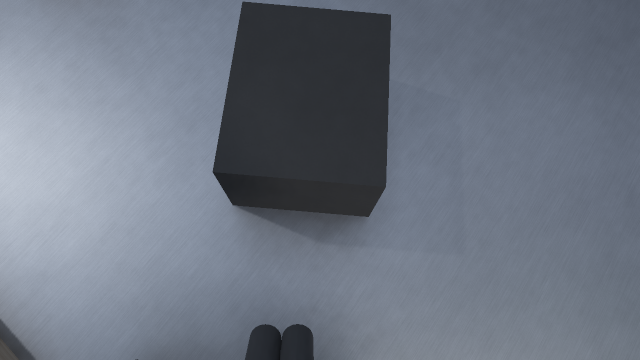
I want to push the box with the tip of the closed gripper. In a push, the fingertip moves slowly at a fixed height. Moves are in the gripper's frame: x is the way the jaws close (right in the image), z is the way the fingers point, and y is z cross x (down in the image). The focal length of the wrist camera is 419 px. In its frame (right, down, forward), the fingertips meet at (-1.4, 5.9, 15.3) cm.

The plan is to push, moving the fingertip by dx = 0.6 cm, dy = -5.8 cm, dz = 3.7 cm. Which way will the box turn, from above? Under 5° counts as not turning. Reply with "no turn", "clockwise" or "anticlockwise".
no turn

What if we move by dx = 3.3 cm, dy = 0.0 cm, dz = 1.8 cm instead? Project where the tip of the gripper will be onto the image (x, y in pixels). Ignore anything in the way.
(365, 313)

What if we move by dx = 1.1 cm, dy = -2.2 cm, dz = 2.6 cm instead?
(311, 255)

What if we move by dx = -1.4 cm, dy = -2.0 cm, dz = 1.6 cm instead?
(247, 271)

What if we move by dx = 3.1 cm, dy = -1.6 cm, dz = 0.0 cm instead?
(368, 301)

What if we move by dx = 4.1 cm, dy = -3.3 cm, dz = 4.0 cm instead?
(379, 220)
